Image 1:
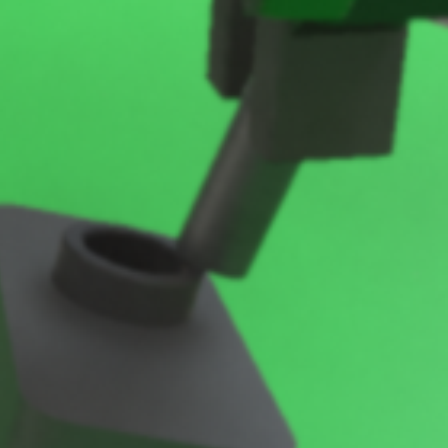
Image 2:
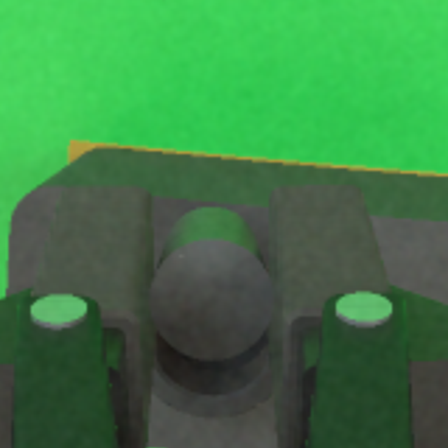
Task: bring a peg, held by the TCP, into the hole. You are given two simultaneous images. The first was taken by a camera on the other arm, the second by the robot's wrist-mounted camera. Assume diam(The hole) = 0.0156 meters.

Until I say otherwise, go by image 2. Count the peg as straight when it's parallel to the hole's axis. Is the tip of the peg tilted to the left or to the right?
The tip is tilted to the left.
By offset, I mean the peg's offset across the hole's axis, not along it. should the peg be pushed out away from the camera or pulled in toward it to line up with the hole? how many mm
pushed out away from the camera, 11.7 mm
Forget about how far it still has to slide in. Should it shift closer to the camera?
No
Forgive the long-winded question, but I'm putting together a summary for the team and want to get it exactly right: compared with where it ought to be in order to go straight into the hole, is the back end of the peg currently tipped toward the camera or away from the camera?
Toward
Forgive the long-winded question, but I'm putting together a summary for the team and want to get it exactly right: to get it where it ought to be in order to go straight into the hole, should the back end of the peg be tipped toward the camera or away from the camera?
Away
